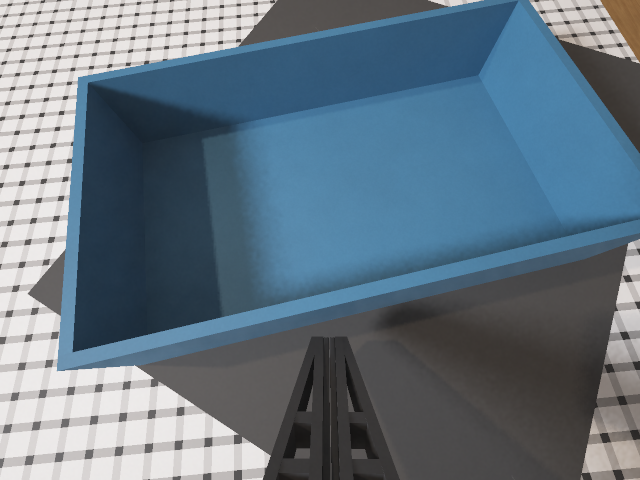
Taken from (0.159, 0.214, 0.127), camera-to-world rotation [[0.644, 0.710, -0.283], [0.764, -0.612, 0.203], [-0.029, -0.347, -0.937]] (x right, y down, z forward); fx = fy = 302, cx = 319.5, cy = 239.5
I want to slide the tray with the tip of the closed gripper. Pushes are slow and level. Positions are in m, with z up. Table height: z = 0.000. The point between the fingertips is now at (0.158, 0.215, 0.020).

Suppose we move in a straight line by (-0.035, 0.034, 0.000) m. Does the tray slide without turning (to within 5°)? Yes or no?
Yes

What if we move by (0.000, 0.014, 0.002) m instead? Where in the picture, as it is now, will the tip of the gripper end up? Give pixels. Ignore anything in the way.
(360, 318)
